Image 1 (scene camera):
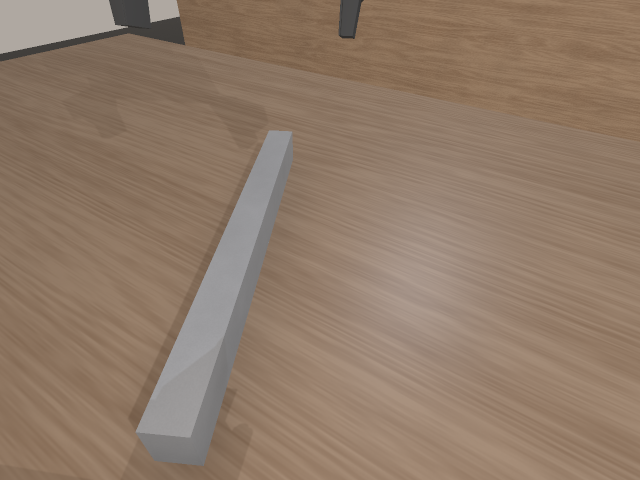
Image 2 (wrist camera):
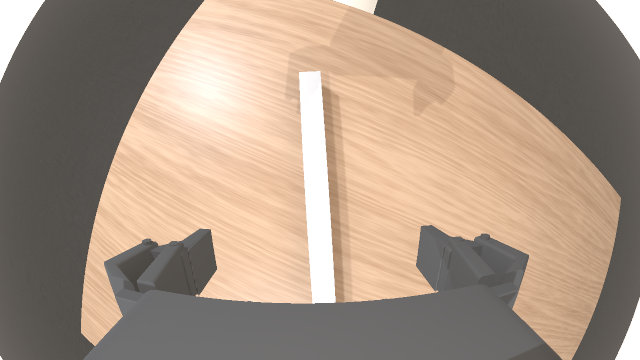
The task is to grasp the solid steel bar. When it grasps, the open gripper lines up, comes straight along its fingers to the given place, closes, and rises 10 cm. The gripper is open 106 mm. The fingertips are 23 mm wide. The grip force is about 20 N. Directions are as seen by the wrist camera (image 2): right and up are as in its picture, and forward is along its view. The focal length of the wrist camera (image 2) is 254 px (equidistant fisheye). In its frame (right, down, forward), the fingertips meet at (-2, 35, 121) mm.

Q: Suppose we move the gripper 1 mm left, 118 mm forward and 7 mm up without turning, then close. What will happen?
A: It's held firmly, and lifts cleanly.

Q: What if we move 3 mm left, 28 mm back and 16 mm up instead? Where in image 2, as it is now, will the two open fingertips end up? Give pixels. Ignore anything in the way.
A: (179, 227) and (438, 224)

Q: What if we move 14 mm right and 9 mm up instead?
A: (237, 234) and (442, 228)

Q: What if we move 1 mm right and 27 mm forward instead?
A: (232, 238) and (403, 235)

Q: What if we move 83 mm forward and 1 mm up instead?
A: (253, 222) and (381, 220)

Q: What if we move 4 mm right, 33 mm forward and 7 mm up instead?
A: (239, 226) and (405, 223)

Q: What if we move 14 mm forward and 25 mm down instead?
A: (227, 283) and (406, 280)

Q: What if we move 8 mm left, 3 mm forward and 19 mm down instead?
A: (205, 280) and (399, 279)

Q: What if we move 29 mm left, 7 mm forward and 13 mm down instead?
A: (176, 263) and (360, 269)
